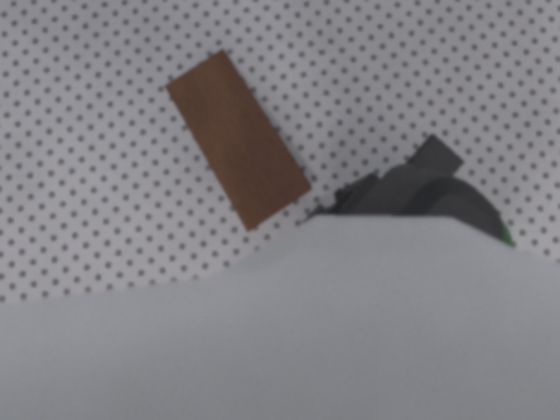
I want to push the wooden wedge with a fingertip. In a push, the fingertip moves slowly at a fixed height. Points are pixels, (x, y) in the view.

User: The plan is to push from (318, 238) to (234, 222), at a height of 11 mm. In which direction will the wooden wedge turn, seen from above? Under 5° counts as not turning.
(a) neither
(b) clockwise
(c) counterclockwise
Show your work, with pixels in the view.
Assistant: In the view, it goes mostly left.
The center of mass is at (247, 153).
The push's line passes below the center of mass.
Pushing left, below the center of mass, turns it clockwise.
Answer: b
